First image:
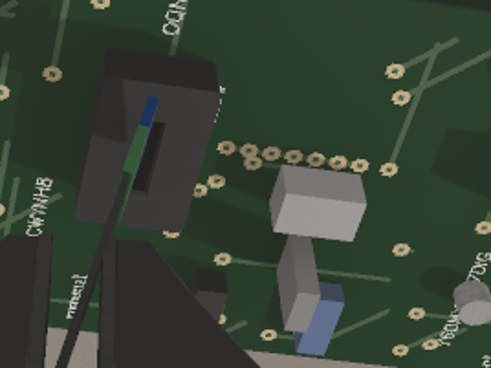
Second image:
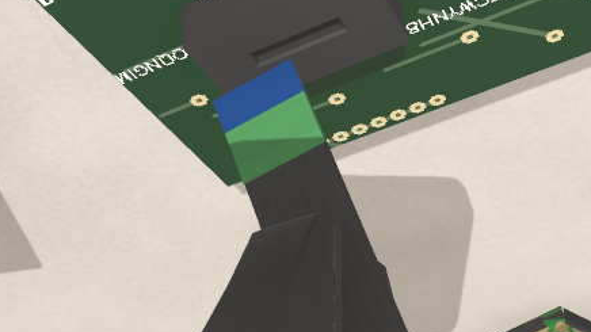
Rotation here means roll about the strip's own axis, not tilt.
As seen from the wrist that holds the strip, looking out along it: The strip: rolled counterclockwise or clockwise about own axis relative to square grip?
clockwise
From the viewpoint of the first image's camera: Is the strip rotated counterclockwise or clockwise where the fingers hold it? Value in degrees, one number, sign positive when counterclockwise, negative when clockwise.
-7.2
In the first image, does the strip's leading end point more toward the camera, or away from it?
away
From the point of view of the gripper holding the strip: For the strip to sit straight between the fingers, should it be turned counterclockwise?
yes
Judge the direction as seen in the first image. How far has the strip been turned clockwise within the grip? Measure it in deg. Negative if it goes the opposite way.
7.2
